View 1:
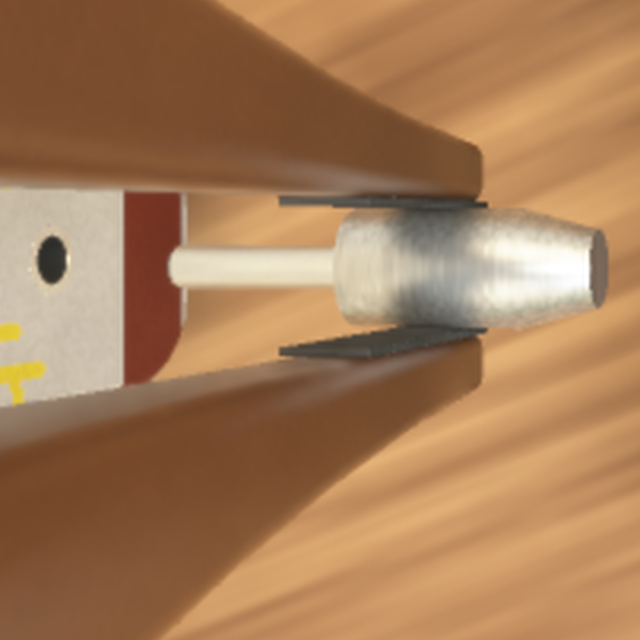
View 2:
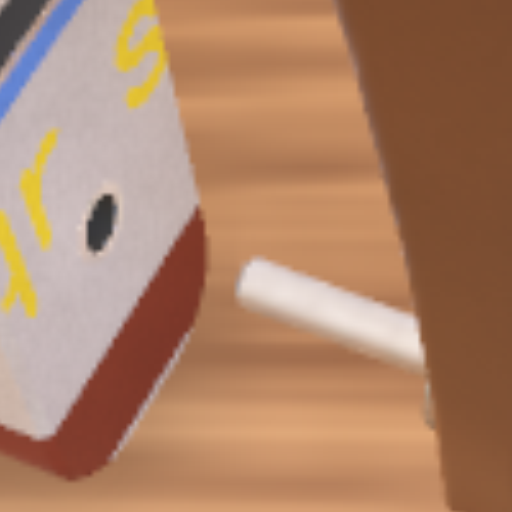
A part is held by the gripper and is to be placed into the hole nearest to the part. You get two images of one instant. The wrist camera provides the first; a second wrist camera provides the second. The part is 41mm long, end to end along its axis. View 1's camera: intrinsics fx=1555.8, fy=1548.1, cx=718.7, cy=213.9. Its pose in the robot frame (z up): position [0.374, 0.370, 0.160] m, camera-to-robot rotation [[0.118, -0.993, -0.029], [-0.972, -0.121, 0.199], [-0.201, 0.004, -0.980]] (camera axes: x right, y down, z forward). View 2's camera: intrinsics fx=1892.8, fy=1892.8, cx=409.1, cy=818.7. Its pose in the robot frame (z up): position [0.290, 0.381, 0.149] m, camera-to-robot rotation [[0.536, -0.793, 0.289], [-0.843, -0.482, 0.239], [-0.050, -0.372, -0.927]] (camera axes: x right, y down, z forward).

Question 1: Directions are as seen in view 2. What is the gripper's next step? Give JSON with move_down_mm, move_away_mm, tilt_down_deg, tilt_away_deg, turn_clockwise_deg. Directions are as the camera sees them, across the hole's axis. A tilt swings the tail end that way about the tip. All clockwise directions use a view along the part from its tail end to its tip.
{"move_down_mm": -0.3, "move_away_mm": 0.5, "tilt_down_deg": -1, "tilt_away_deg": -1, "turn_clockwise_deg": 0}
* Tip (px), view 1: [176, 266]
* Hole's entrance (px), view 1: [51, 260]
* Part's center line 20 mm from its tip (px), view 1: [378, 267]
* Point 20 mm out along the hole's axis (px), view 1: [245, 261]
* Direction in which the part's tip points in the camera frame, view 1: [-0.98, 0.00, 0.18]
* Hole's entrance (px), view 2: [101, 223]
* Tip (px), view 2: [243, 279]
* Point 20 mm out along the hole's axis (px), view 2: [325, 306]
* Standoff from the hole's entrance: 13.1 mm
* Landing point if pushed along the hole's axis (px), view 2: [97, 226]
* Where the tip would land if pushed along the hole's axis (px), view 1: [50, 265]
